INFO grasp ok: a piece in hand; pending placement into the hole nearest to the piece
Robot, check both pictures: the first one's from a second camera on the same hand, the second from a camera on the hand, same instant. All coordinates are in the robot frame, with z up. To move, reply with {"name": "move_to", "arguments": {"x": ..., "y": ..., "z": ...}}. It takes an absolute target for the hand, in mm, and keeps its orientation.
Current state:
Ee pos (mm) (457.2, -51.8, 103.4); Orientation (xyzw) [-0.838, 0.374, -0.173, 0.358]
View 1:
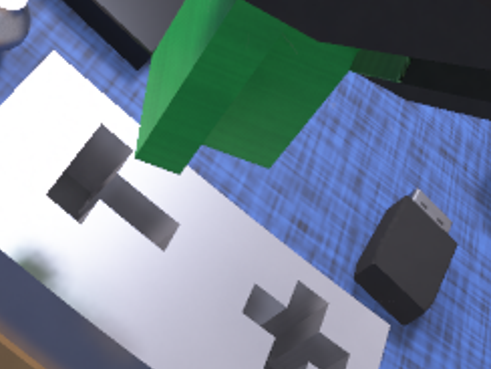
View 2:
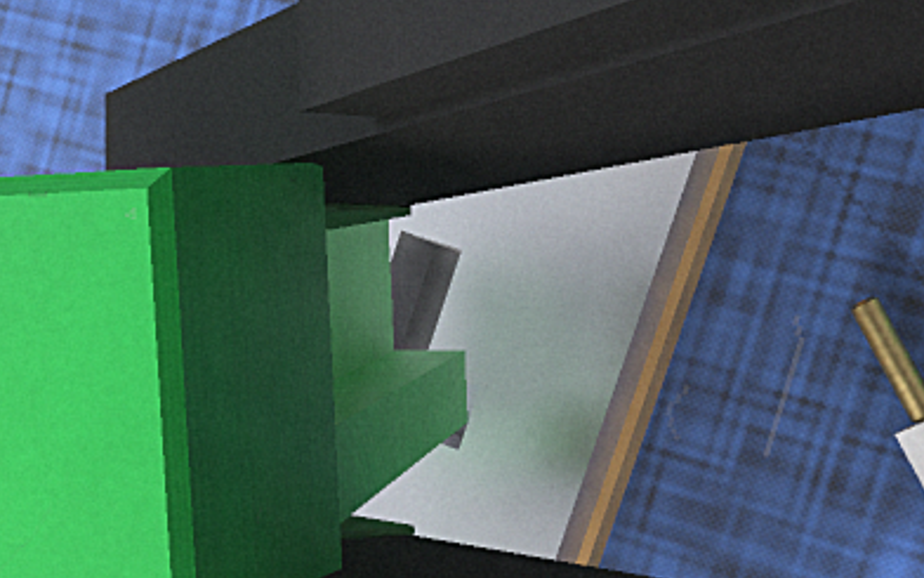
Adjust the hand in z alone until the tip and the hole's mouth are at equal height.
{"name": "move_to", "arguments": {"x": 457.2, "y": -51.8, "z": 74.2}}
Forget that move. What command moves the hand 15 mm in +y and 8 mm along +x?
{"name": "move_to", "arguments": {"x": 465.2, "y": -36.8, "z": 103.4}}
